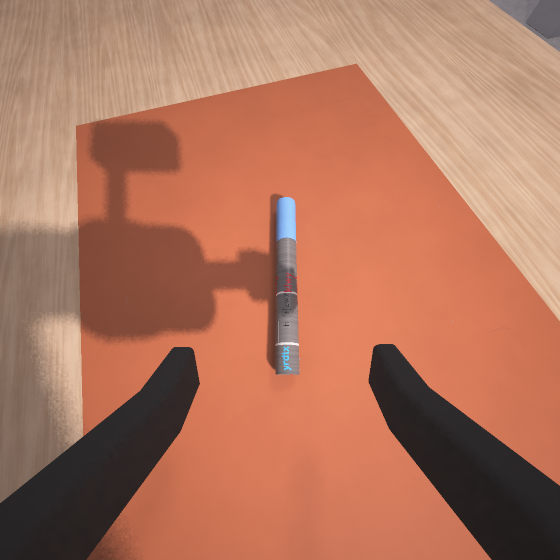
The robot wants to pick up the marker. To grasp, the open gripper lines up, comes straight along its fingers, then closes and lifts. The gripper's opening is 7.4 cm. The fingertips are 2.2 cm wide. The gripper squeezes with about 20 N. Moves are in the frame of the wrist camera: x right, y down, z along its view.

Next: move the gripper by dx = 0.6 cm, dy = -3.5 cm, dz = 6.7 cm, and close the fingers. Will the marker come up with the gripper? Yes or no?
No

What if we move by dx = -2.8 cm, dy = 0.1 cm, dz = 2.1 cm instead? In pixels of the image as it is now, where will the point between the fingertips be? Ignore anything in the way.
[227, 353]

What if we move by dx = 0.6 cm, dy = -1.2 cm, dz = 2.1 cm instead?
[294, 328]
